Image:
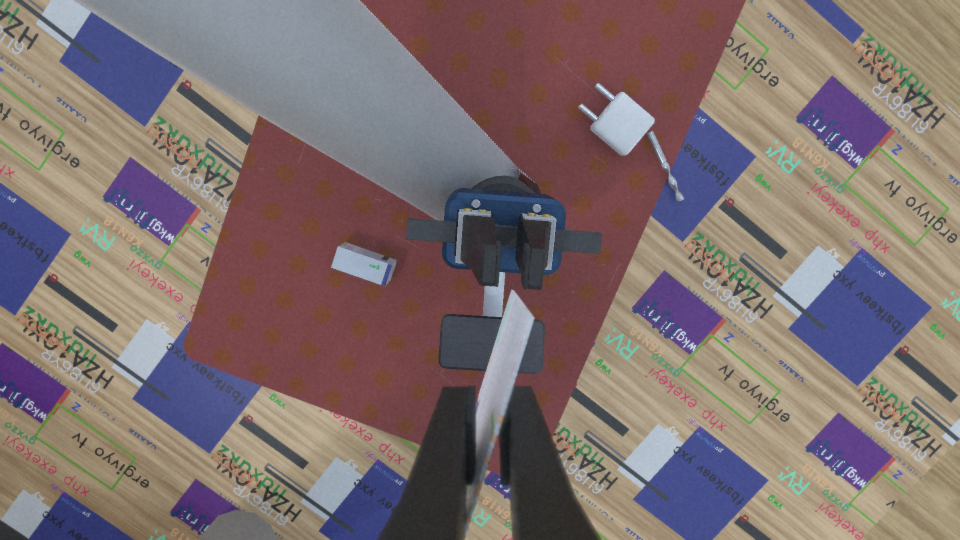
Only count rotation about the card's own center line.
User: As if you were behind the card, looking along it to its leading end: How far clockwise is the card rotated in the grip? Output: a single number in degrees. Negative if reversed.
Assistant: +18
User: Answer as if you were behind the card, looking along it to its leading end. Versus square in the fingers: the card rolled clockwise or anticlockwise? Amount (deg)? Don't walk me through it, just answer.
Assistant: clockwise, 18°
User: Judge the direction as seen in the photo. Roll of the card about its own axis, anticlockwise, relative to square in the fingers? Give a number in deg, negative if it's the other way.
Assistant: -18
